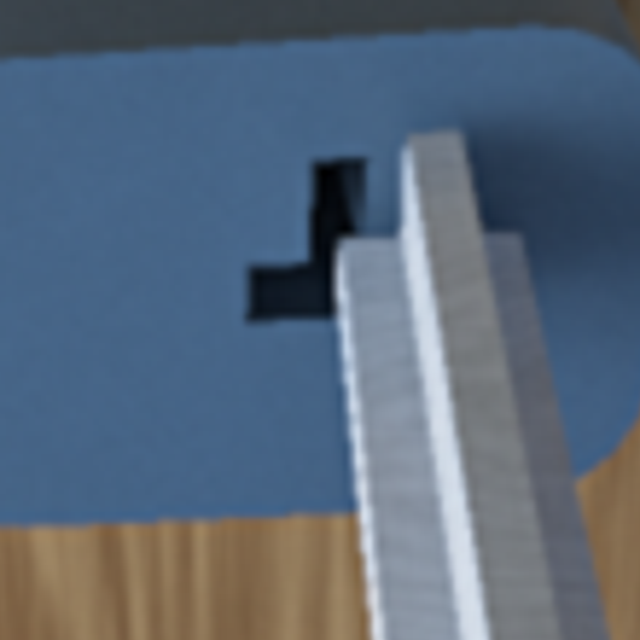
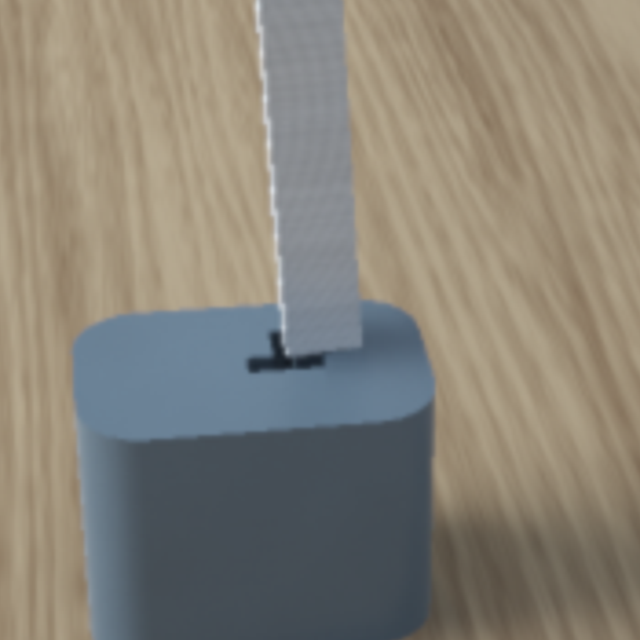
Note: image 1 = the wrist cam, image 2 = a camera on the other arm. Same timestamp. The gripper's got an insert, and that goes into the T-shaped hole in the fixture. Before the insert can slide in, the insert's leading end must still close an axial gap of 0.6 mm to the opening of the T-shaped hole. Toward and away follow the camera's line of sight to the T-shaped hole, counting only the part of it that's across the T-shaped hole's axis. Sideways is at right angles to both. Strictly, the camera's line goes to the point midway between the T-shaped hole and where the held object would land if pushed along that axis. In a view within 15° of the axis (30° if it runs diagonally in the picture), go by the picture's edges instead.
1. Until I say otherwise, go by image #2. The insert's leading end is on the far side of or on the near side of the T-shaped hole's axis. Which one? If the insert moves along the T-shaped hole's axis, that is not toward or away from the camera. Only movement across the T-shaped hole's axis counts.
Far side
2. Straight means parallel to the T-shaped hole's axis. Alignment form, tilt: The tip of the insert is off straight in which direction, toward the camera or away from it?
The tip is off straight by 3° away from the camera.
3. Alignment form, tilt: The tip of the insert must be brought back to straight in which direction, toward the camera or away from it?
The tip must be brought back 3° toward the camera.
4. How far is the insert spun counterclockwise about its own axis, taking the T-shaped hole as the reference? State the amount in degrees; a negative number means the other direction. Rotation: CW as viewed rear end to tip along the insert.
1
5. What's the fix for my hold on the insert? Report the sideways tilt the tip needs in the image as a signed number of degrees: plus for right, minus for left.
-3°
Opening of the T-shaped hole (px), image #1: (336, 240)
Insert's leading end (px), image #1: (428, 206)
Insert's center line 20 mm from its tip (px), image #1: (462, 407)
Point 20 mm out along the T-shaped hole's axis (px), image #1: (382, 426)
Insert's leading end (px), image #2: (319, 335)
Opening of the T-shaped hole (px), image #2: (283, 349)
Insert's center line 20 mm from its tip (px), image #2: (310, 203)
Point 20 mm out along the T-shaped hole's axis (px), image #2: (281, 213)
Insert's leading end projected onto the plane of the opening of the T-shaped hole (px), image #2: (319, 339)
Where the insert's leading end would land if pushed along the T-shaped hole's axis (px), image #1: (427, 202)
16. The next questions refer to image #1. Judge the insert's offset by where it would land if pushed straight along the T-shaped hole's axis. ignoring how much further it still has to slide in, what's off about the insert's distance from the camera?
it's too close
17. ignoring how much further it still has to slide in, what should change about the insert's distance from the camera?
make it farther
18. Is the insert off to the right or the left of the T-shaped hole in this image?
The right
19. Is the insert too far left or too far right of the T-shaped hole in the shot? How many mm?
Right, 5.3 mm
